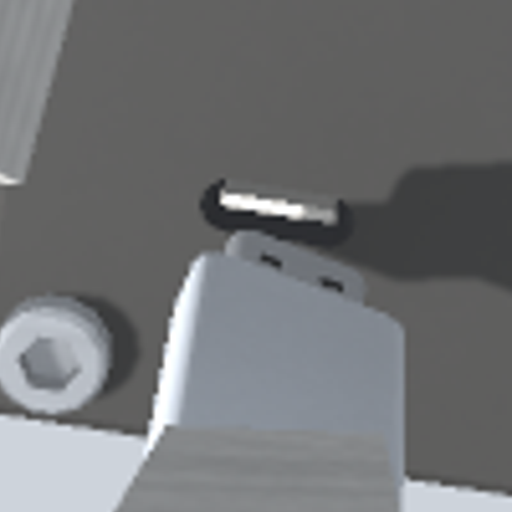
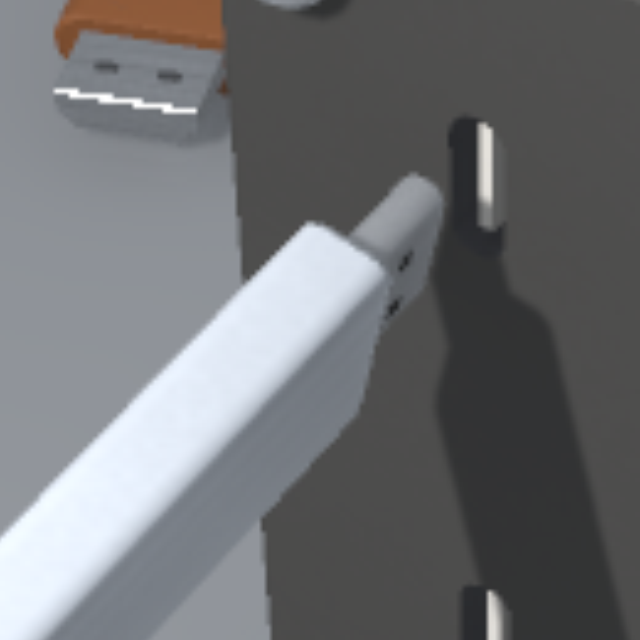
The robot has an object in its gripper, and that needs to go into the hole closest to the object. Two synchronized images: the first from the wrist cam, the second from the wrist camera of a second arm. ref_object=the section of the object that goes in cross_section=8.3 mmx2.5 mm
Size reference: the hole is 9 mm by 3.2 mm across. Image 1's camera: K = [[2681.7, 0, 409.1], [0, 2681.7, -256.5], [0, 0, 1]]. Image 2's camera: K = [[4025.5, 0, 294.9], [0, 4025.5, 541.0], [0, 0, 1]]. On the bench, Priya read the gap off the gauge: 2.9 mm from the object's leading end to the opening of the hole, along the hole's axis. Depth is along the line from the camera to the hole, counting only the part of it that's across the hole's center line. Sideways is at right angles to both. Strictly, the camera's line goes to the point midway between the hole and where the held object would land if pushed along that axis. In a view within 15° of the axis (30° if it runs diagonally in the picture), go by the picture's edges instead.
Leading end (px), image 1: (295, 266)
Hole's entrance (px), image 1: (277, 213)
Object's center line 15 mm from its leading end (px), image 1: (282, 390)
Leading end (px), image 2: (416, 231)
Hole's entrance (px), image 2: (477, 188)
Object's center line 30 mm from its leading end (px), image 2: (48, 620)
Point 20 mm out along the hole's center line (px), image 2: (242, 437)
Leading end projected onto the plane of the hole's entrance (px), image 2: (448, 197)
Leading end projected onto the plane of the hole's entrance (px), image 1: (298, 245)
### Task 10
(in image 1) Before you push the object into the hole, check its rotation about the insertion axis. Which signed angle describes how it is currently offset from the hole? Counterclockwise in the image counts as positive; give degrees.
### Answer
-13°
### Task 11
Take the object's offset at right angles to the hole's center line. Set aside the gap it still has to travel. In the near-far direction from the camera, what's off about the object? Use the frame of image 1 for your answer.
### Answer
It's too far from the camera.
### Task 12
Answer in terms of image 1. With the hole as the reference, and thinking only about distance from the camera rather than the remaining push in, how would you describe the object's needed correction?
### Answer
Closer to the camera
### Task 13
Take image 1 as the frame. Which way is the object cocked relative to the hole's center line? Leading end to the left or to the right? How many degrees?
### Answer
0 deg
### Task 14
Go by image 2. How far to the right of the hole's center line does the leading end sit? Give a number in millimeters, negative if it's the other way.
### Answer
-0.7
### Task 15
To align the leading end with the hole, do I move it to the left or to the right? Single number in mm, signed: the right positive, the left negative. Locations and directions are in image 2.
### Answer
0.7
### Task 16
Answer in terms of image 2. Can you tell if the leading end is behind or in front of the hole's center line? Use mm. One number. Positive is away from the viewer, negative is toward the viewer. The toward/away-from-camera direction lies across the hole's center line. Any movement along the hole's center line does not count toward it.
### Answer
2.2
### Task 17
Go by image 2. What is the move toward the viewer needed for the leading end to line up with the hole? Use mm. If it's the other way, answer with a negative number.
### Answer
2.2
